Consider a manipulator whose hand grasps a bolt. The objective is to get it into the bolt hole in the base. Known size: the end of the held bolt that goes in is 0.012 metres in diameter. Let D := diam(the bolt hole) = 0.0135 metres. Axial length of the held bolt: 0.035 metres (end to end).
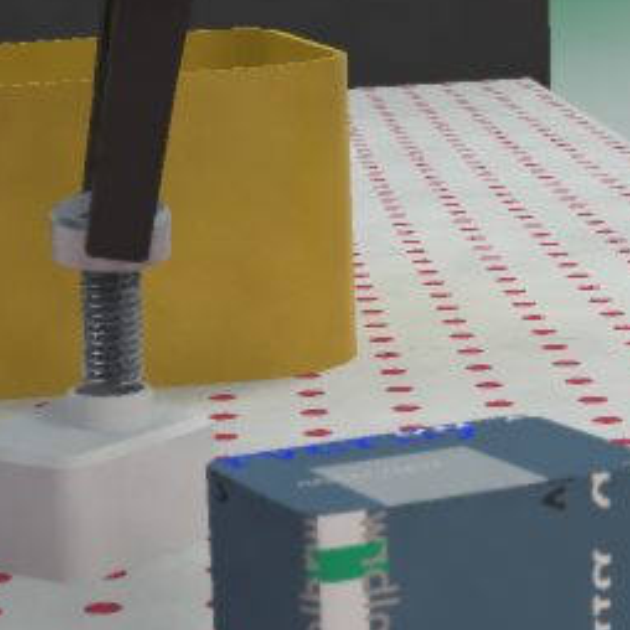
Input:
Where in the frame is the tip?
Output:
[113, 377]

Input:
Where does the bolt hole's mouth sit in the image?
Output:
[109, 388]

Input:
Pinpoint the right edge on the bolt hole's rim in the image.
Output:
[144, 386]

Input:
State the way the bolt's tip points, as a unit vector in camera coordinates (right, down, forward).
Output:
[0.04, 0.92, 0.39]

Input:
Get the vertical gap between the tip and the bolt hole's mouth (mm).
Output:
1.2 mm

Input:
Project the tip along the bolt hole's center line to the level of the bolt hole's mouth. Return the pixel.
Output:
[113, 383]

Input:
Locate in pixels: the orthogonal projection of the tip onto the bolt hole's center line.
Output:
[109, 382]

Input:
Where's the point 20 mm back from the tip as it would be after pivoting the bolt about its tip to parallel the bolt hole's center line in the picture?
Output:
[107, 275]

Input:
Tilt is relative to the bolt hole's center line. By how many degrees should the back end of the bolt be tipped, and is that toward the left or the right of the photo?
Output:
2°, toward the left.

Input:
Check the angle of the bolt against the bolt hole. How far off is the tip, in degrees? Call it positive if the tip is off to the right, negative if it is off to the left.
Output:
-2°

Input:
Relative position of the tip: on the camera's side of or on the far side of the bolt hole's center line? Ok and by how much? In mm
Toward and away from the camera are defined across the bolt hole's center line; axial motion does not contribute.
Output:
Hard to tell from this view: probably between 2.0 mm to the far side and 12.0 mm to the far side. A closer look or another angle would help.

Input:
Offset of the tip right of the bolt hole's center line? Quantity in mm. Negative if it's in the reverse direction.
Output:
0.8

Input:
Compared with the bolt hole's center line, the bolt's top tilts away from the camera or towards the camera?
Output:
Towards

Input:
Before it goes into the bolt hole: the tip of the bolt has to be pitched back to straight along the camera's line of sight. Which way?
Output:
Toward the lens
